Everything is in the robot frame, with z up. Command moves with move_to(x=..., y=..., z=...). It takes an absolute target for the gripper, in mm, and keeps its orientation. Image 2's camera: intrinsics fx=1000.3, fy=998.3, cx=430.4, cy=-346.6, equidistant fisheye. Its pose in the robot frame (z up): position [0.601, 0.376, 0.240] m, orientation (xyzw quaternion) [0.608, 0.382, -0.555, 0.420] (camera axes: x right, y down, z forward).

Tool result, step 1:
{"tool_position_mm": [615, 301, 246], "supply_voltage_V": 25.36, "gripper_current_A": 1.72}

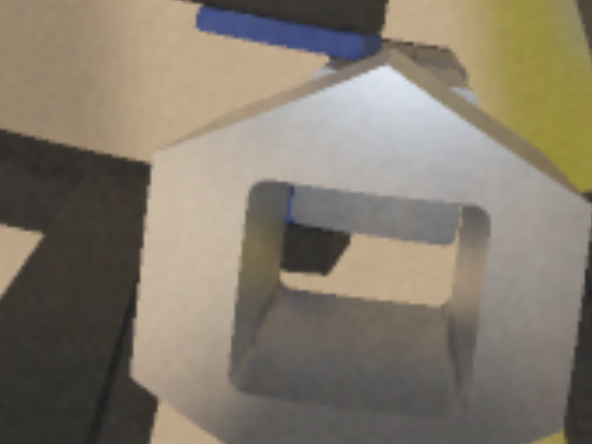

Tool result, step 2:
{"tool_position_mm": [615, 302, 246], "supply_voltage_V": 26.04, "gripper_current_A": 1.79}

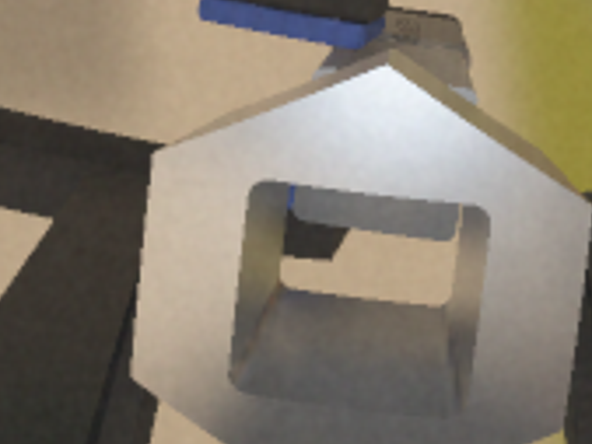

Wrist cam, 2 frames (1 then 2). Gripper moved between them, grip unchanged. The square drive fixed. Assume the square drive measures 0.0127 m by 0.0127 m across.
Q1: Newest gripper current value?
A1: 1.79 A
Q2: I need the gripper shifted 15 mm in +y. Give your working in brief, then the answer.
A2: Now at [615, 302, 246]
Move by [0, 15, 0]
x: 615 + 0 = 615
y: 302 + 15 = 317
z: 246 + 0 = 246
=> move_to(x=615, y=317, z=246)
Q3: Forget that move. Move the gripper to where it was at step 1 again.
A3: move_to(x=615, y=301, z=246)
